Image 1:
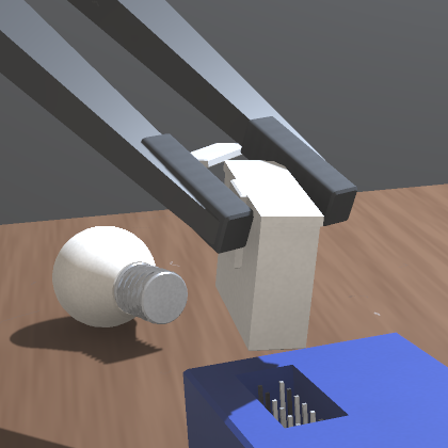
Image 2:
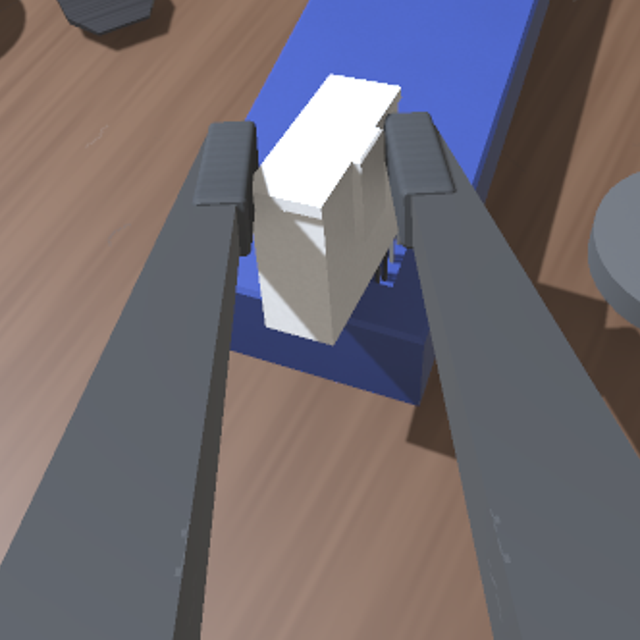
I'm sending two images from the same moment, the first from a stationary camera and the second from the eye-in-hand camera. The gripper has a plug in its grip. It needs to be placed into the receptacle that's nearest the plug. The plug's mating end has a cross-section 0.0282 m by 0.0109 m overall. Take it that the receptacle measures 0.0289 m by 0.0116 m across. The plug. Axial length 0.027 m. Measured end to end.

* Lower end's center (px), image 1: (258, 316)
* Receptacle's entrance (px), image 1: (288, 394)
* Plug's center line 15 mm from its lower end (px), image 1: (265, 245)
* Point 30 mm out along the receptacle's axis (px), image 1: (279, 231)
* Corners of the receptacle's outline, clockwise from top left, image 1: (234, 375), (292, 364), (349, 415), (284, 428)
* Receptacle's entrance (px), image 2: (384, 212)
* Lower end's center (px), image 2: (336, 275)
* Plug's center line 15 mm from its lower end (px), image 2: (331, 200)
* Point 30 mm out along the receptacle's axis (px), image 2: (386, 89)
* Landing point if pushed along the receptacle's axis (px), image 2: (338, 305)
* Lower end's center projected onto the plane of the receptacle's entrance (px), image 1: (261, 358)
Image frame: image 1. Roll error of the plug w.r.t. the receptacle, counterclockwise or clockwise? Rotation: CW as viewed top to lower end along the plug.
Clockwise
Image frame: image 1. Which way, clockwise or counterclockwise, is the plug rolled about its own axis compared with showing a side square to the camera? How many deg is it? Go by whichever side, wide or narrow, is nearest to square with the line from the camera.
16.6° counterclockwise
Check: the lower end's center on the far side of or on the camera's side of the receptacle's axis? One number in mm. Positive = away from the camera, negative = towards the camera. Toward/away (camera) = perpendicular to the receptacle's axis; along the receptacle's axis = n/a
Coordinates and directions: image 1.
+20.2
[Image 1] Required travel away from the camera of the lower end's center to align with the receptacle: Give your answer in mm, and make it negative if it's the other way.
-20.2
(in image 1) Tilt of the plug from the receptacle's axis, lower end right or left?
Left
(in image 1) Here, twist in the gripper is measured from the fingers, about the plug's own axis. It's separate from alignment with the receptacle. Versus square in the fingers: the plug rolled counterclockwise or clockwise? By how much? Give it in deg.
25.2° clockwise
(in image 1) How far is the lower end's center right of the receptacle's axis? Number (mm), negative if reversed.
-4.8
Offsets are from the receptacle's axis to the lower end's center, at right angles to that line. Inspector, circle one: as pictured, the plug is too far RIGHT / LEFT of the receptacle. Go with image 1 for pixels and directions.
Left
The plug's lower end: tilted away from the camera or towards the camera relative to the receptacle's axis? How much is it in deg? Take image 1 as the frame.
8.5° away
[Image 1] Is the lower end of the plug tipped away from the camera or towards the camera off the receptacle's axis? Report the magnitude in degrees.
8.5° away
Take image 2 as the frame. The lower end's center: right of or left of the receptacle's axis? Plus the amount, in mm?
7.8 mm left
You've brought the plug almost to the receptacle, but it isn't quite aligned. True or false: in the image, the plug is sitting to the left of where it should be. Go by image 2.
True
